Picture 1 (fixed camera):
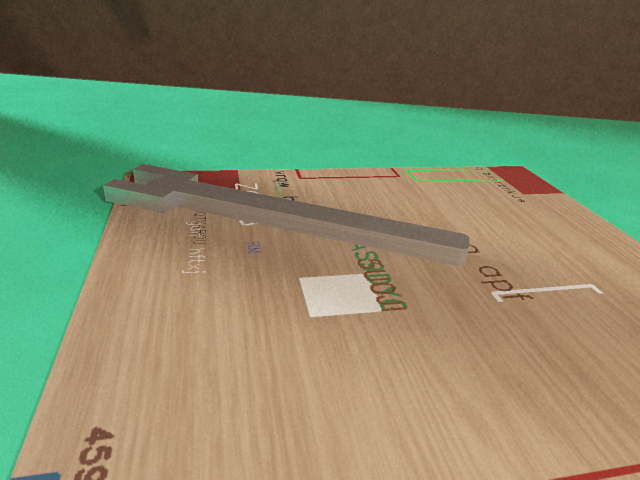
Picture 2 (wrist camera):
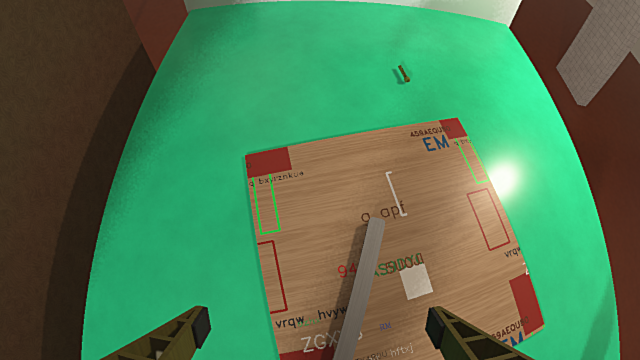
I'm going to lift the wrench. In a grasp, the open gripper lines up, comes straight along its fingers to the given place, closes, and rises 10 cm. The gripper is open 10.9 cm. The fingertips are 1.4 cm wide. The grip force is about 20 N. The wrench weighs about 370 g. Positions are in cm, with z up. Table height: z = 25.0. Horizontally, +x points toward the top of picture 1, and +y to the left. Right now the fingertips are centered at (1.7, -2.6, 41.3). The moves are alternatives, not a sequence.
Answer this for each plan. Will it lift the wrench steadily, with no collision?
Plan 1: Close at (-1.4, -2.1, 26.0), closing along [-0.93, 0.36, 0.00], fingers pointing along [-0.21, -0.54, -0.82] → Yes.
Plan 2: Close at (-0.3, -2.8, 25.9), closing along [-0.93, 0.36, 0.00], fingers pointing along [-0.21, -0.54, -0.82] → Yes.
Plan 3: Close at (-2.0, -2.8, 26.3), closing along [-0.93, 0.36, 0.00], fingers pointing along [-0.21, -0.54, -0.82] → Yes.
